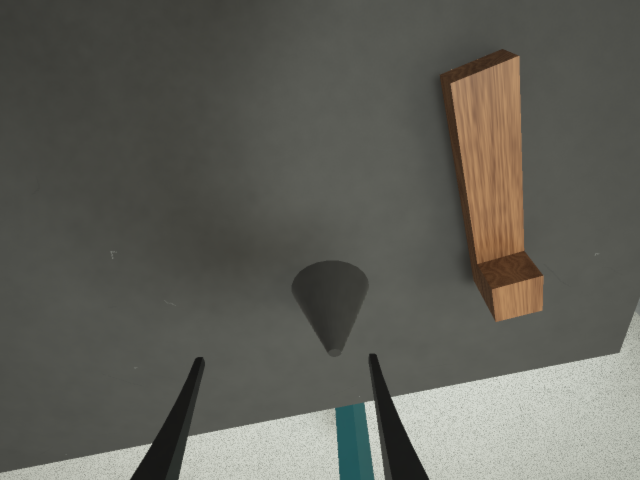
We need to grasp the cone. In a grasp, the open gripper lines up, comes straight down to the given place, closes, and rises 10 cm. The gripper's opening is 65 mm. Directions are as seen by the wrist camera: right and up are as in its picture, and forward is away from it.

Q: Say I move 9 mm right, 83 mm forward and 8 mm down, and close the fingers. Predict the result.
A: It's held firmly, and lifts cleanly.
